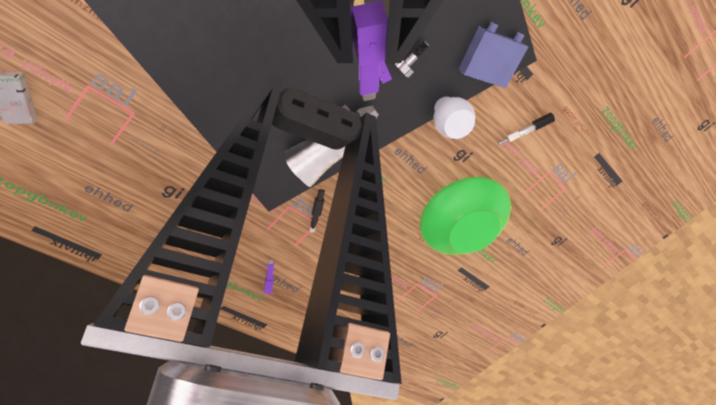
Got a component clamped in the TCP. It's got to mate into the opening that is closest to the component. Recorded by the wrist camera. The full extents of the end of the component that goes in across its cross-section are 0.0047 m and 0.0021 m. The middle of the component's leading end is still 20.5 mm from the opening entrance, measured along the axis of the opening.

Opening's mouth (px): [346, 122]
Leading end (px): [368, 98]
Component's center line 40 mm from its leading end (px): [369, 31]
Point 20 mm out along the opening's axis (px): [367, 106]
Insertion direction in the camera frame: [-0.41, 0.17, 0.90]
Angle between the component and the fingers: 0.0°
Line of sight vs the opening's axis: 29.6°
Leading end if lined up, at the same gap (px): [368, 106]
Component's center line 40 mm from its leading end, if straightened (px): [427, 51]

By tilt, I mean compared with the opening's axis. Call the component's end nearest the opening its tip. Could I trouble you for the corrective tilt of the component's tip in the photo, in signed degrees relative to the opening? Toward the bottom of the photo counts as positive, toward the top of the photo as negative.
-6.6°

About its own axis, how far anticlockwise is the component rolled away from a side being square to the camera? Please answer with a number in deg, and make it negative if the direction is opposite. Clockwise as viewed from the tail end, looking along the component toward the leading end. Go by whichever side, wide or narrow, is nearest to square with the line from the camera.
+13.9

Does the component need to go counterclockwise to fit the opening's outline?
No

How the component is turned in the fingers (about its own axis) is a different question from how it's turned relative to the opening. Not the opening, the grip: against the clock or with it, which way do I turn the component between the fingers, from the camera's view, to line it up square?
with

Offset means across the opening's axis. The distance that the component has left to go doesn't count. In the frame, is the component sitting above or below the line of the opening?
Above

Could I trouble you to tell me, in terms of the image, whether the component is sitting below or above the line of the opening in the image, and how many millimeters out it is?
Above, 3 mm
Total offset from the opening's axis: 3 mm
